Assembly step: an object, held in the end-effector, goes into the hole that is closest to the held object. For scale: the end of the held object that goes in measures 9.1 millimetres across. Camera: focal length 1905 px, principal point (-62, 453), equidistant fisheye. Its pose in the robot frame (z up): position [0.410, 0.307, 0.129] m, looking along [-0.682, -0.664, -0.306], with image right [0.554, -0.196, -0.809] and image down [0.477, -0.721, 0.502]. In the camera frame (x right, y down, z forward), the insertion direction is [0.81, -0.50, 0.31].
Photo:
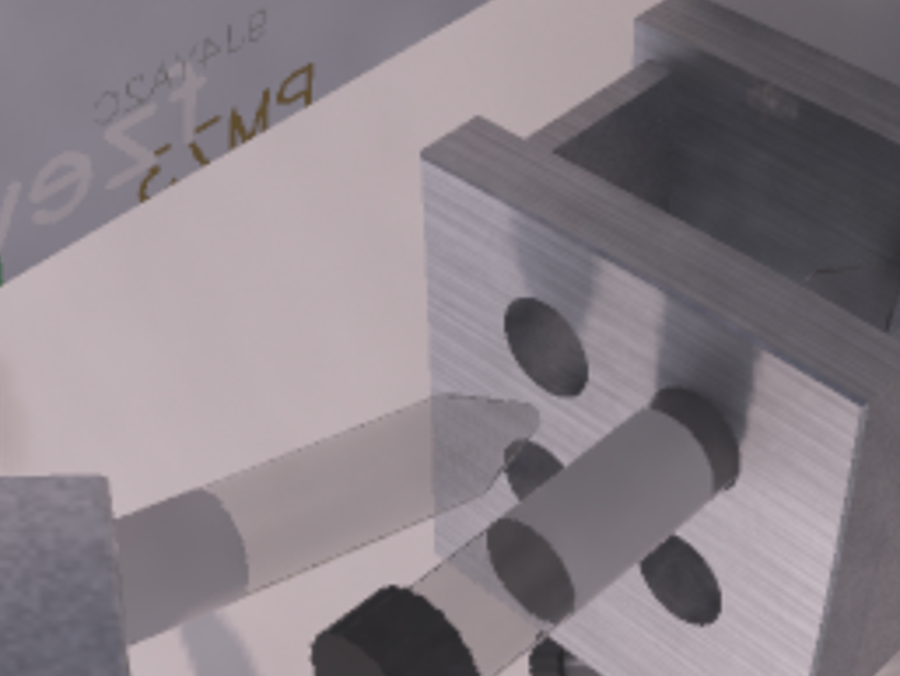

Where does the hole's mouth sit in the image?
(545, 348)
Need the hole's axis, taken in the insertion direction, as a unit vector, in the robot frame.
[0.00, 0.00, -1.00]
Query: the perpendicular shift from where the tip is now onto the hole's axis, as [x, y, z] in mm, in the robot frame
[-1.3, 4.7, 0.0]
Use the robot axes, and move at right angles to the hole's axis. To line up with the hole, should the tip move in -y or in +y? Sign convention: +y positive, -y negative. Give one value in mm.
+4.7
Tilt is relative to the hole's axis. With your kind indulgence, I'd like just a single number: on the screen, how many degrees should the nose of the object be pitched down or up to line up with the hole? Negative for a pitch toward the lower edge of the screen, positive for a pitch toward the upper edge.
+11°
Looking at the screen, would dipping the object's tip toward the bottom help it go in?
No
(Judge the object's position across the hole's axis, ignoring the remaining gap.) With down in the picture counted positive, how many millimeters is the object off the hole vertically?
3.9 mm
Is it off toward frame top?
No
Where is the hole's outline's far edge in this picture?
(520, 367)
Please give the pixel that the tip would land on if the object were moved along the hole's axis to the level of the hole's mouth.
(556, 397)
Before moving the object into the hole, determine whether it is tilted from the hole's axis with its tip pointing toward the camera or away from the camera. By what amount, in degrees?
Away, 4 degrees
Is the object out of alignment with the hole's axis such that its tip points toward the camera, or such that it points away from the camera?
Away
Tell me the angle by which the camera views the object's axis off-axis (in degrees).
53 degrees
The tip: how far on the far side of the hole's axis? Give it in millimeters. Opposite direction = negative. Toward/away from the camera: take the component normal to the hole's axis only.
+3.0
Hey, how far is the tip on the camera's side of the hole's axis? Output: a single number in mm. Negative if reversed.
-3.0
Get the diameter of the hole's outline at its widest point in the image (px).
115 px
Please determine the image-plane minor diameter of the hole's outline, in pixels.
65 px
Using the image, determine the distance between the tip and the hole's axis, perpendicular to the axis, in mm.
4.9 mm
